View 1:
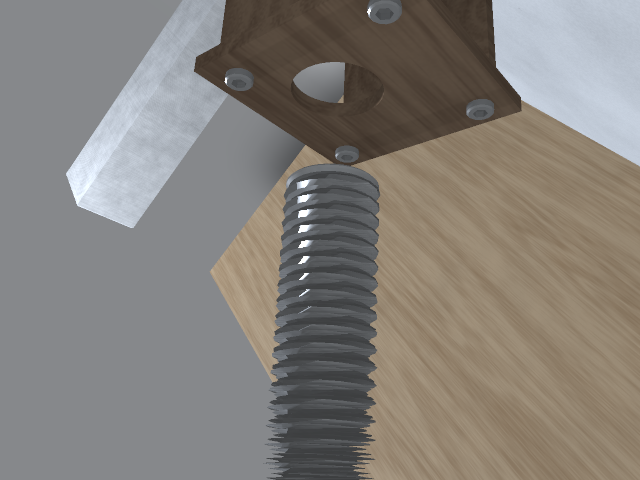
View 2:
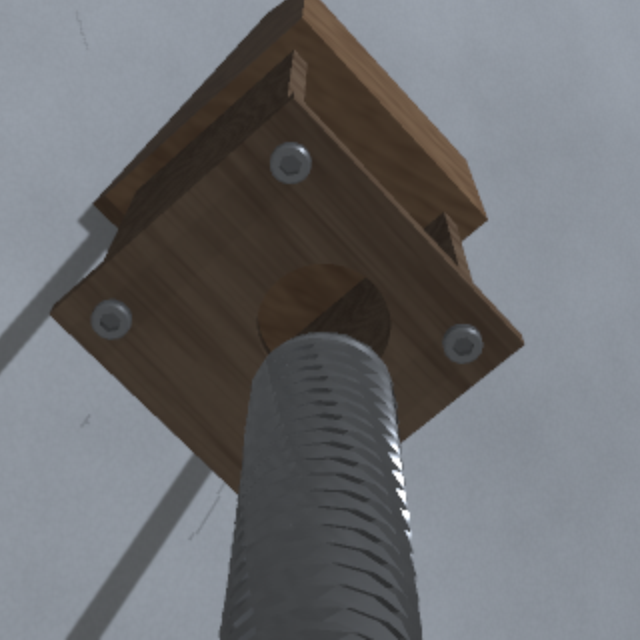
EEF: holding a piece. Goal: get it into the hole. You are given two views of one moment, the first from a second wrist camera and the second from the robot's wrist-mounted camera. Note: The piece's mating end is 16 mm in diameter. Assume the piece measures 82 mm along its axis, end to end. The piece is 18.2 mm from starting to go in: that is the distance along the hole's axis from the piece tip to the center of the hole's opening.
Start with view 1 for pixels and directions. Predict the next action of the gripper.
It's lined up and straight, so push it straight in.
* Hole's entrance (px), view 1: (337, 91)
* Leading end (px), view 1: (332, 184)
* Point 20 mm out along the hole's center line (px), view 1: (332, 194)
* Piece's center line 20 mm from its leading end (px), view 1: (326, 301)
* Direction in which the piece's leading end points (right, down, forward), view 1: [0.05, -0.93, 0.36]
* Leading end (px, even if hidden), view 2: (323, 395)
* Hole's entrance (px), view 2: (323, 326)
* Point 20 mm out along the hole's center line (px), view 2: (323, 403)
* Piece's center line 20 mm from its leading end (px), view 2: (322, 495)
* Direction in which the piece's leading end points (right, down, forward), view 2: [0.00, -0.29, 0.96]
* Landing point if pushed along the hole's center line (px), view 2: (323, 326)
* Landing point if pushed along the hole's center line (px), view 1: (337, 91)
